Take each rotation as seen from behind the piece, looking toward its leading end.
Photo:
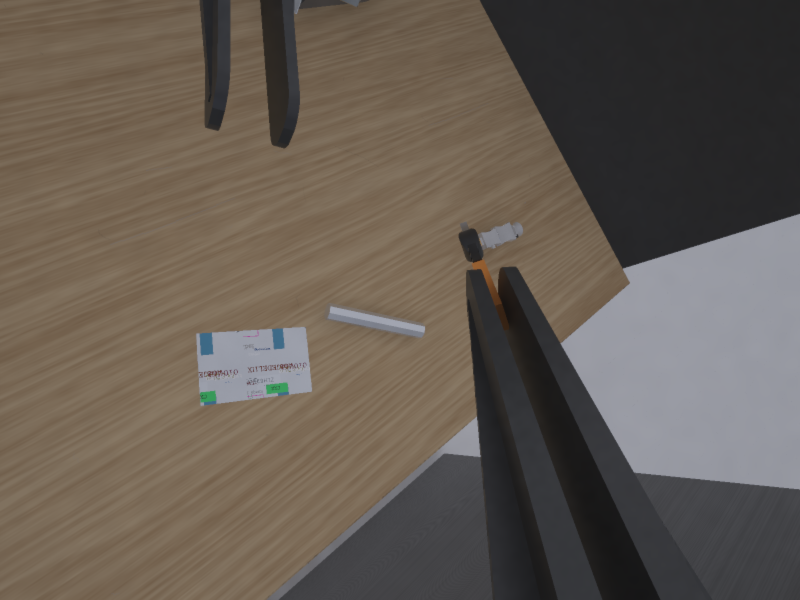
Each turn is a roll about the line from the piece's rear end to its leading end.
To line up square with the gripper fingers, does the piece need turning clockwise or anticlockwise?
clockwise
